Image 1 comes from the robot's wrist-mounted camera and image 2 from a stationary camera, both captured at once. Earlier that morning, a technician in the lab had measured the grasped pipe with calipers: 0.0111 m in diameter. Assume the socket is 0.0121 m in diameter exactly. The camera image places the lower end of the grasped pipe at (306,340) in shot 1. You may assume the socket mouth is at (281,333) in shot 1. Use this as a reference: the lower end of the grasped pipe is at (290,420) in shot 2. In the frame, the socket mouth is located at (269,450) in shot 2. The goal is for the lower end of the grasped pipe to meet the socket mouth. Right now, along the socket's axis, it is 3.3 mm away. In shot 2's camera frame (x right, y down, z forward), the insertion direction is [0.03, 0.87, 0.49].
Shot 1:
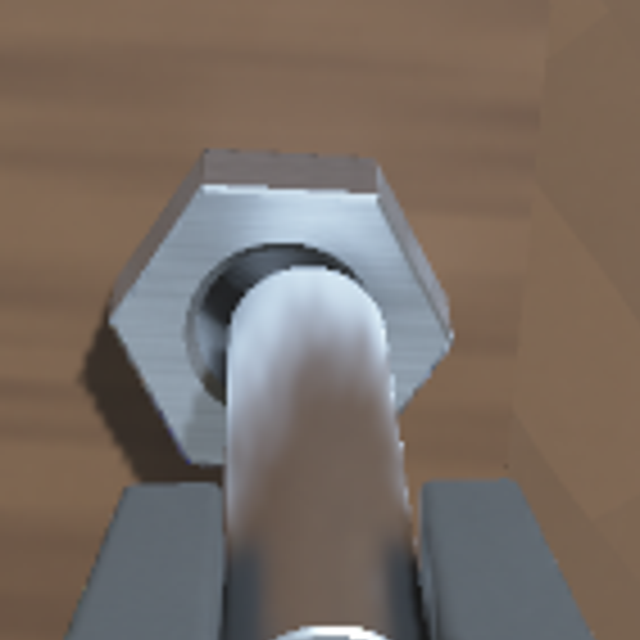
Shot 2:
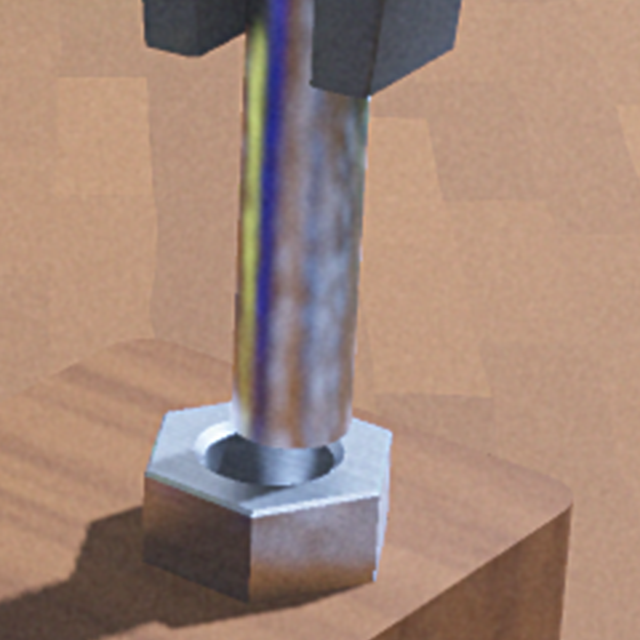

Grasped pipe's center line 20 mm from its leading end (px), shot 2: (300,222)
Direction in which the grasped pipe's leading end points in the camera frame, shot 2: [0.03, 0.86, 0.50]
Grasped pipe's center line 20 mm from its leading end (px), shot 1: (313,454)
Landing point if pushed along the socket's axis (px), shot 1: (306,324)
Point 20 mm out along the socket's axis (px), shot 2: (277,253)
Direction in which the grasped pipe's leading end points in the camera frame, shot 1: [-0.01, -0.31, 0.95]
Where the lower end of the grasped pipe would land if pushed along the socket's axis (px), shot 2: (289,452)
